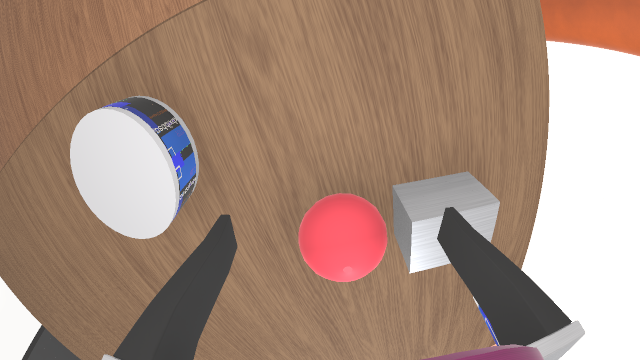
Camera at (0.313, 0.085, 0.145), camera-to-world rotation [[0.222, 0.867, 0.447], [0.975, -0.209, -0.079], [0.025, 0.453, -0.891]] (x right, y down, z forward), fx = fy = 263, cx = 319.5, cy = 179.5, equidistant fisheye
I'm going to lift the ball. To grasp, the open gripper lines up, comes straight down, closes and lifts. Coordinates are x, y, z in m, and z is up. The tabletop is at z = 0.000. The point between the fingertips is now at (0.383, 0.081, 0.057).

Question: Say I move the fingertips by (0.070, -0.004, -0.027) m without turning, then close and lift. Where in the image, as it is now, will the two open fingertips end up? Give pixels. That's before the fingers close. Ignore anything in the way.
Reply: (279, 286) and (414, 278)

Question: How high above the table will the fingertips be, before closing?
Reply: 0.030 m

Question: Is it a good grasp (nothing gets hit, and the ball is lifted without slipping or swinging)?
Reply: No.
